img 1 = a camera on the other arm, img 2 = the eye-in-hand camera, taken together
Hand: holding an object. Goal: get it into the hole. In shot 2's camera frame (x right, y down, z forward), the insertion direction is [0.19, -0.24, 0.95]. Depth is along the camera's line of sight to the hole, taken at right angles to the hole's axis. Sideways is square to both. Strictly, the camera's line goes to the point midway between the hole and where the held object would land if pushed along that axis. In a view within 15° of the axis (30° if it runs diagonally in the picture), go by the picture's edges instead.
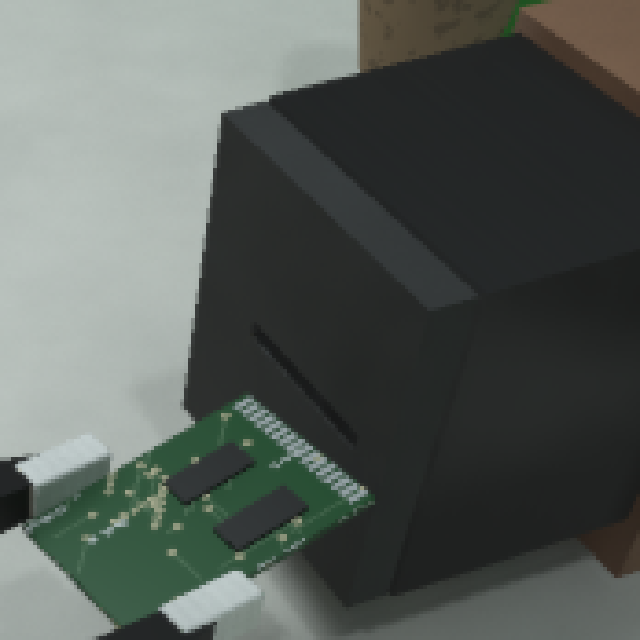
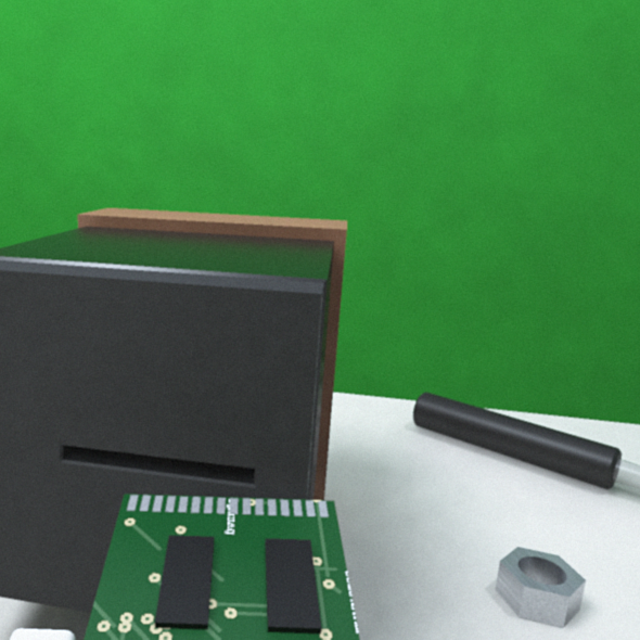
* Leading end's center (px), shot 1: [309, 446]
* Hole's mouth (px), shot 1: [302, 384]
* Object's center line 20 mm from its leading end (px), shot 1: [215, 502]
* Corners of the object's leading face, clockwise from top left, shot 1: [247, 392], [375, 496], [375, 503], [247, 399]
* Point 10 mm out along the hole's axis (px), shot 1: [252, 398]
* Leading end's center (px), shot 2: [228, 500]
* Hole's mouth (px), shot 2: [155, 465]
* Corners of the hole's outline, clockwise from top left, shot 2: [61, 445], [254, 469], [253, 485], [62, 460]
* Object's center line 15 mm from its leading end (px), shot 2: [225, 573]
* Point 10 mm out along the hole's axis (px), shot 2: [136, 494]
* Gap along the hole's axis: 7 mm
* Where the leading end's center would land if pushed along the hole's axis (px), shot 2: [236, 479]
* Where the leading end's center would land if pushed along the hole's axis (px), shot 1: [344, 435]
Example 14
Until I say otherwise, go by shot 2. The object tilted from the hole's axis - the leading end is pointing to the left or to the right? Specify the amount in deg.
12° left
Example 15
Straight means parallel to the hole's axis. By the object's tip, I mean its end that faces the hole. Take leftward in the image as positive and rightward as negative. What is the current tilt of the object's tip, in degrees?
12°
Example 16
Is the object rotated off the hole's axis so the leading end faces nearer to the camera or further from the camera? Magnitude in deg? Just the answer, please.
5° nearer
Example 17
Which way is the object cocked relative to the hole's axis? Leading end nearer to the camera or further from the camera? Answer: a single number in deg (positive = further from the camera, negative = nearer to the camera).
-5
